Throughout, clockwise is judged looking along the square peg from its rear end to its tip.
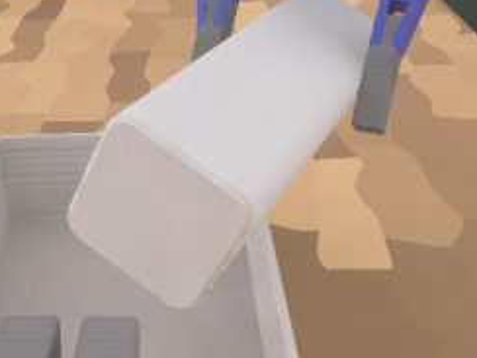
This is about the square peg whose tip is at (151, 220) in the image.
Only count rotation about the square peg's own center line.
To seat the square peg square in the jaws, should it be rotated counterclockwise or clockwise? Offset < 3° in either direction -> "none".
clockwise
